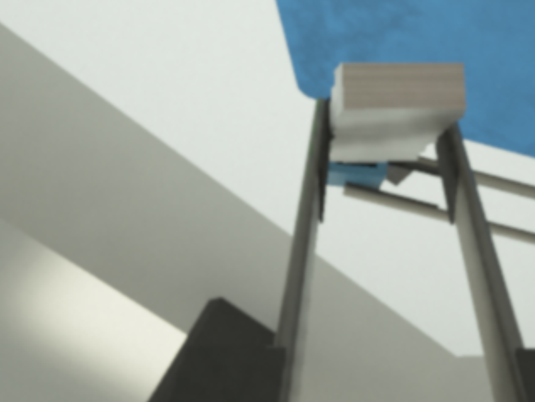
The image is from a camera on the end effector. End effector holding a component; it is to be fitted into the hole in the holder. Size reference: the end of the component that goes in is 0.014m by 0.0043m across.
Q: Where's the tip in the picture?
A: (364, 155)

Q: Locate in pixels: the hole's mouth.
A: (357, 158)

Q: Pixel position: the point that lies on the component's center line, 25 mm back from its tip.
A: (372, 141)

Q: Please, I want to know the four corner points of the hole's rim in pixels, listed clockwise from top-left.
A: (338, 150), (378, 154), (377, 167), (336, 163)

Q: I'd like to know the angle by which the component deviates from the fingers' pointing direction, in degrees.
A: 39.0

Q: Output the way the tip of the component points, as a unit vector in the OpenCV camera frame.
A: [-0.10, 0.18, 0.98]

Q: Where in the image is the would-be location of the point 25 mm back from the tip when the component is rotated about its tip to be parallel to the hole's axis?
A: (368, 138)

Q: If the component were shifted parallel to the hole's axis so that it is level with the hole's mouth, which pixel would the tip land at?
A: (362, 162)

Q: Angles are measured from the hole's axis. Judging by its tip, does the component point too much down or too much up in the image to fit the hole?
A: up

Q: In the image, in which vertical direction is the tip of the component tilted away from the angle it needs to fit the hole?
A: Up

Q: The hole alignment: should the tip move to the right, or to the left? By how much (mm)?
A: 1.7 mm left

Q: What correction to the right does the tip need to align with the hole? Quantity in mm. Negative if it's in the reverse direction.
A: -1.7

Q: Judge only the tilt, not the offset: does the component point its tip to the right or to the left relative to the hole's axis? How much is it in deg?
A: 2.8 degrees left

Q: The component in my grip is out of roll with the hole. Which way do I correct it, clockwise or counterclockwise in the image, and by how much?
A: Clockwise, by 7.2°.

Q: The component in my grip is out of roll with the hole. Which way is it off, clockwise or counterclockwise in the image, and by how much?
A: Counterclockwise, by 7.2°.

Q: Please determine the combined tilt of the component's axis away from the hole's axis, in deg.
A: 3.6
